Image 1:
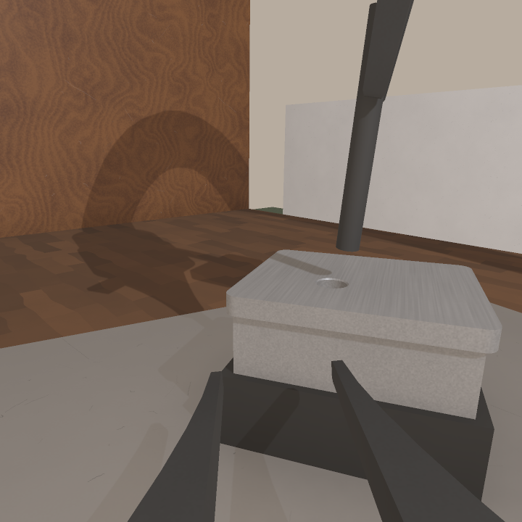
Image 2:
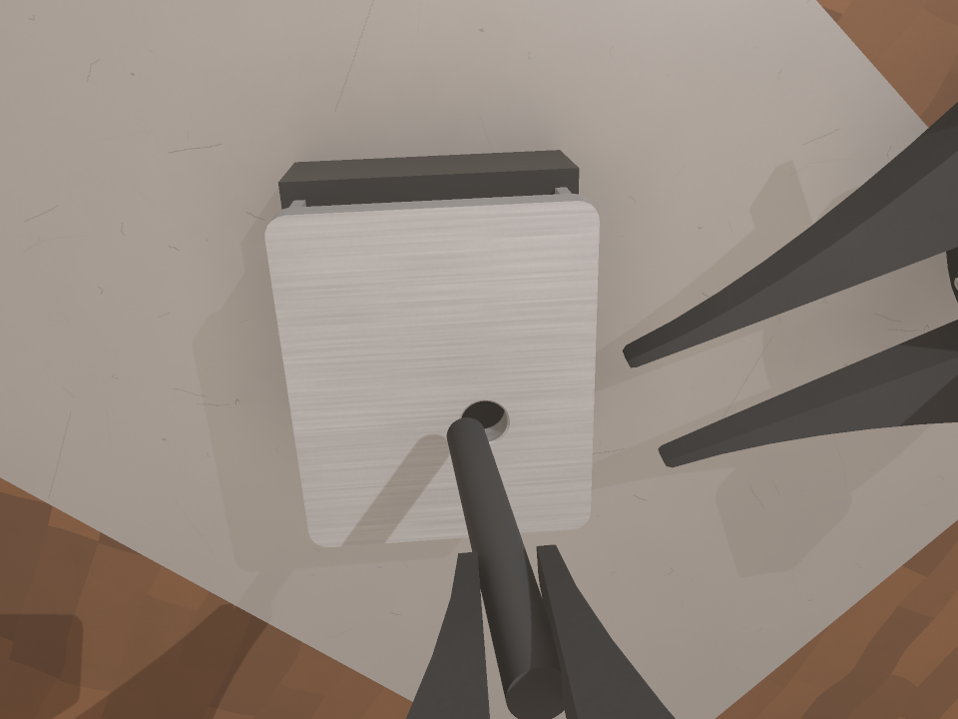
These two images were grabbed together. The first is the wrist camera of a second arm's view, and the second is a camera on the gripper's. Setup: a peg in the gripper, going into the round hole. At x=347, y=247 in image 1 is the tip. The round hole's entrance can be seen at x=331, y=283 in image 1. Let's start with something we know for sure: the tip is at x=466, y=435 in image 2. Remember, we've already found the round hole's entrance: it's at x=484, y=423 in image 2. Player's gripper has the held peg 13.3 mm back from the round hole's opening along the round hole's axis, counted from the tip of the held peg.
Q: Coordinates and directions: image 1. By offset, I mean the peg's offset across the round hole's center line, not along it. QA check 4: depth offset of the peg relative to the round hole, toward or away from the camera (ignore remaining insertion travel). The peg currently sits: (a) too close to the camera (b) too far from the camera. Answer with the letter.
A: b
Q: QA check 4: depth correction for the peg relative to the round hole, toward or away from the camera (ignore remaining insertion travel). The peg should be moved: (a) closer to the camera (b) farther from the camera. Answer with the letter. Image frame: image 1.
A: a
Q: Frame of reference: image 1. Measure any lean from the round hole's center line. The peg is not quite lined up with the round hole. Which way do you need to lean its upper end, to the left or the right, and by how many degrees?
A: To the left, 4°
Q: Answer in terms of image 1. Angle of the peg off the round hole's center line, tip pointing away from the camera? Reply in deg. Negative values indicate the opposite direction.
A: 4
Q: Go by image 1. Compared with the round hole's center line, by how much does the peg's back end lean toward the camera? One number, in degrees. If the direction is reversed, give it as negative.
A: 4
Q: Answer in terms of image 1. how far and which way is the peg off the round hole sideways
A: 5.1 mm right
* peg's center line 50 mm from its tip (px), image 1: x=367, y=112
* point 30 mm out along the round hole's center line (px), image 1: x=336, y=206
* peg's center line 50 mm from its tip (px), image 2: x=500, y=557
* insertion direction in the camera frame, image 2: [-0.07, -0.40, 0.91]
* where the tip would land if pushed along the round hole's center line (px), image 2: x=462, y=408
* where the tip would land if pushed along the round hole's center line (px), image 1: x=345, y=280
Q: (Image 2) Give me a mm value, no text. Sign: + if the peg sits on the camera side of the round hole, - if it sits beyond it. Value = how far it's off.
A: 4.9
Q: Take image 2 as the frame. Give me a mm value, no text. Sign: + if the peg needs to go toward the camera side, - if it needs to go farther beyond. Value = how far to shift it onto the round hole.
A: -4.9
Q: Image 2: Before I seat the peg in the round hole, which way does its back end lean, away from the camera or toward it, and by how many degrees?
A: Toward the camera, by 4 degrees.
